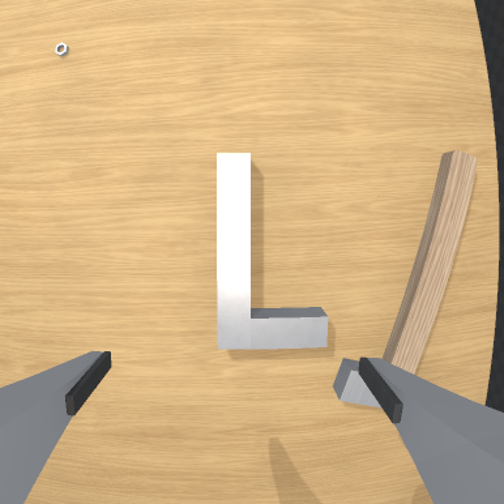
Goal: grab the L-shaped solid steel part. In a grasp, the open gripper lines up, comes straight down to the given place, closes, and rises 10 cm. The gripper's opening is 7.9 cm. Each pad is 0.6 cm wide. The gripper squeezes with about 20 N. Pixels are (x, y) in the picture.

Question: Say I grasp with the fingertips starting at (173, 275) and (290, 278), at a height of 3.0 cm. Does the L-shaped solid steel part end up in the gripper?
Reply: No.
